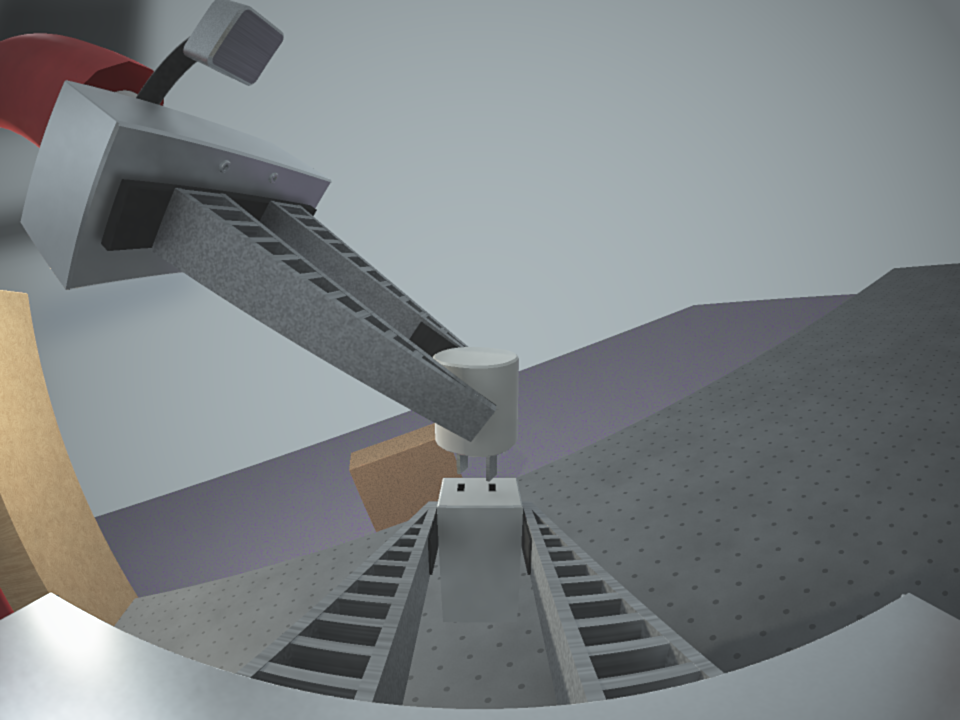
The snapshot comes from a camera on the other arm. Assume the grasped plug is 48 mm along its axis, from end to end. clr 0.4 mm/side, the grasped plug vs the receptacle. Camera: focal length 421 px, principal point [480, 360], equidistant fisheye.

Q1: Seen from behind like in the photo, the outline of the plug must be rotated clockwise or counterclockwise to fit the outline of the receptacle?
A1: counterclockwise

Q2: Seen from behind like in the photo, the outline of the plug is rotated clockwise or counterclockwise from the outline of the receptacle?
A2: clockwise

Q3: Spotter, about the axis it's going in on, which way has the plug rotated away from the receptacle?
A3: Clockwise

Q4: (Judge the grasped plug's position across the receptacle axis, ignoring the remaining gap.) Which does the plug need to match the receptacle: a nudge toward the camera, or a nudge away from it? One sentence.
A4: It needs a nudge away from the camera.

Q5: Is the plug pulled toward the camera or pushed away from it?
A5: pulled

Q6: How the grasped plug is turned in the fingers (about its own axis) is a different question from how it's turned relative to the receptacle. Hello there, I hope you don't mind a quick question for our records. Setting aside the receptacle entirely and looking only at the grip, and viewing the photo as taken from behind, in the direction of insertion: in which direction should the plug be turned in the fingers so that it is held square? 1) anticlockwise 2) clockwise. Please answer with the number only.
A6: 1

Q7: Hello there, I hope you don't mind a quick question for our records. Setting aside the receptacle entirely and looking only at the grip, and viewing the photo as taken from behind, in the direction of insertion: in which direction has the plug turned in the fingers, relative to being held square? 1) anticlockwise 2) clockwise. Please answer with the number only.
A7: 2

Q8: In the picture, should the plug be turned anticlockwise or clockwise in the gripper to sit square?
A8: anticlockwise

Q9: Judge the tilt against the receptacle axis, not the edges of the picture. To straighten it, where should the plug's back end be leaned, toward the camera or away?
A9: It should be leaned away from the camera.

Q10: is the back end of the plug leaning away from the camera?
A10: no

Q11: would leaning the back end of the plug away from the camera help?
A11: yes
